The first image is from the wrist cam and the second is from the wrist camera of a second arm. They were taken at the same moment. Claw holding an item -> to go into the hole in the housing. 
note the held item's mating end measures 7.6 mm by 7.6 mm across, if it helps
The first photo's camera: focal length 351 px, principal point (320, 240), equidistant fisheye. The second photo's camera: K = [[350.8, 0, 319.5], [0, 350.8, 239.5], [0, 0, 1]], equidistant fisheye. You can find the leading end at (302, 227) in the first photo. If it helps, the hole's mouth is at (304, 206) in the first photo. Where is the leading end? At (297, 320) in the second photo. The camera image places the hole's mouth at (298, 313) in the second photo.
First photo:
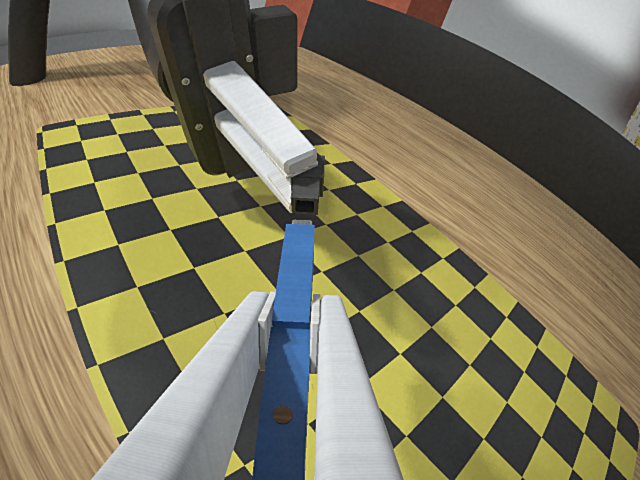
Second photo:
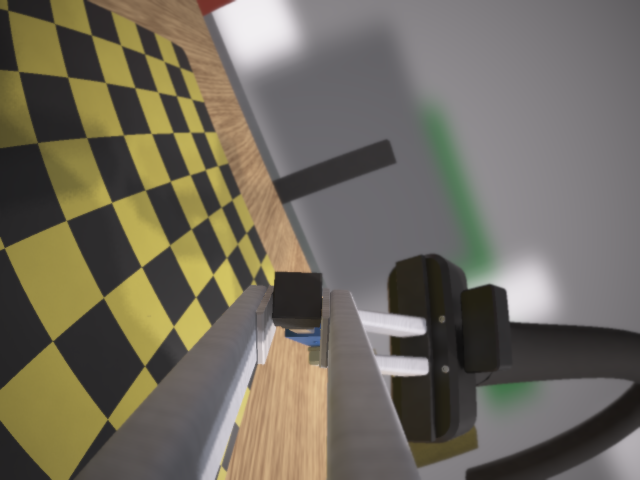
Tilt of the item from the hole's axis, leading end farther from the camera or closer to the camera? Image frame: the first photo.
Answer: farther

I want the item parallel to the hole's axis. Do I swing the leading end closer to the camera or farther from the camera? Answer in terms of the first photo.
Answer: closer

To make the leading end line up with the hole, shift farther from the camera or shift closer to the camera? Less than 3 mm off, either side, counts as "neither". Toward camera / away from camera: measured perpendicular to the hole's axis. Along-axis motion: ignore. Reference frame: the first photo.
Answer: neither

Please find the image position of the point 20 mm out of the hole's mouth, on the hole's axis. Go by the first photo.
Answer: (299, 248)

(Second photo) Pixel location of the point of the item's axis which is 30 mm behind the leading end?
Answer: (318, 331)

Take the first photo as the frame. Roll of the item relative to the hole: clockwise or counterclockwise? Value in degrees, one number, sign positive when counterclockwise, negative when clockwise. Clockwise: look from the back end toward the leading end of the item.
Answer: 0

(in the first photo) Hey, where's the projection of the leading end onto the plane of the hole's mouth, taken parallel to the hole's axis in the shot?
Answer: (304, 206)

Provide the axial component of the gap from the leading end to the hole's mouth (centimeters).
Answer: 1.0 cm

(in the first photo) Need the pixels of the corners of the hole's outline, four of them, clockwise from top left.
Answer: (294, 199), (314, 201), (314, 212), (295, 211)

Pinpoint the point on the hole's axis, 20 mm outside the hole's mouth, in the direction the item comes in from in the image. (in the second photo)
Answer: (298, 325)

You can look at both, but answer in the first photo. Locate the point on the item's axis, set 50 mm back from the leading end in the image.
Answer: (292, 331)

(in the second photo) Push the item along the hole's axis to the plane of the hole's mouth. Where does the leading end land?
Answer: (297, 313)

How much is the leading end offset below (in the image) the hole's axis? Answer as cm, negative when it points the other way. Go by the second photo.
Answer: 0.0

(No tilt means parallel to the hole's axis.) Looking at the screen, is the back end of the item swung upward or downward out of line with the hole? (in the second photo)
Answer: upward

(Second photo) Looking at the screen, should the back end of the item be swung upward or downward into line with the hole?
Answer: downward
